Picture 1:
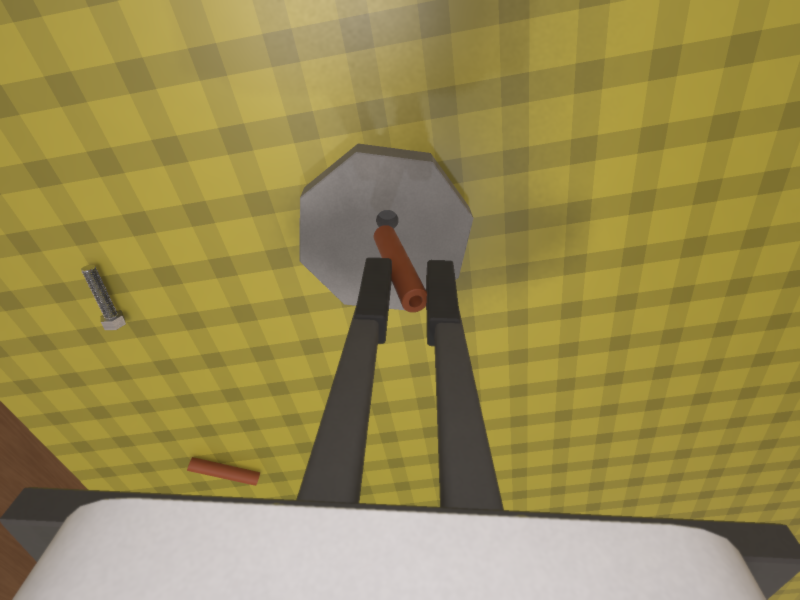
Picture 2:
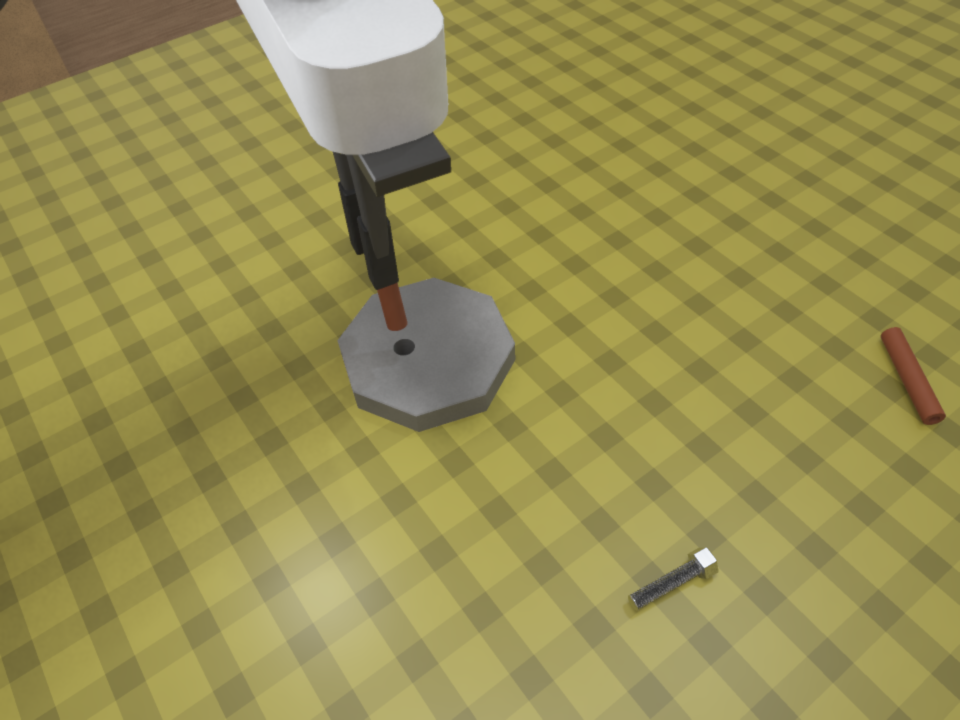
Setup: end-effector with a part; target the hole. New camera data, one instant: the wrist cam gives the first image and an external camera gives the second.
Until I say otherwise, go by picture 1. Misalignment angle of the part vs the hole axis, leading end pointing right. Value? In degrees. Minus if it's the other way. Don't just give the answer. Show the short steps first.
Leading end at x=384, y=235
30 mm back along its center line: x=403, y=275
If it were straight, that would be at x=384, y=276
The difference has a component of 19.4 px right
At about 3.02 px/mm, that's 19.4 / 3.02 = 6.4 mm
Its rear end leans asin(6.4 / 30) = 12° that way, so its leading end points left
=> -12

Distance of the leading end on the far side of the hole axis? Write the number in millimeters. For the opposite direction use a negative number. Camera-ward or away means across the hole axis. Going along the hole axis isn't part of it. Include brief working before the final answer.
Picture 1: leading end at x=384, y=235, hole at x=387, y=220
Picture 2: leading end at x=397, y=324, hole at x=404, y=347
Let g be the gap along the axis, d the offset away from picture 1's camera, and s the offset to the right in picture 1
s ≈ -1.0 mm
In picture 1 it looks 5.8 mm out along the axis: 0.42 g + 0.91 d + 0.01 s = 5.8
In picture 2 it looks 9.7 mm out along the axis: 0.64 g + 0.18 d + 0.74 s = 9.7
Solving: g = 16.7 mm, d = -1.3 mm
=> -1.3
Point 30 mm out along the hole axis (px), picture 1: x=387, y=255
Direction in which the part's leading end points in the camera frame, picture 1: [-0.24, -0.56, 0.79]
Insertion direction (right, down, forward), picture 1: [-0.02, -0.57, 0.82]
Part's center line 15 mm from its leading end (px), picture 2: x=389, y=295
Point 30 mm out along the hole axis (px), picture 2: x=395, y=300
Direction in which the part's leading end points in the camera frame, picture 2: [0.14, 0.75, 0.65]
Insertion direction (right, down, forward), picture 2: [0.04, 0.62, 0.79]
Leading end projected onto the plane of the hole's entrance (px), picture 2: x=402, y=349
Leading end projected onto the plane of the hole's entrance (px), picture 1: x=384, y=217
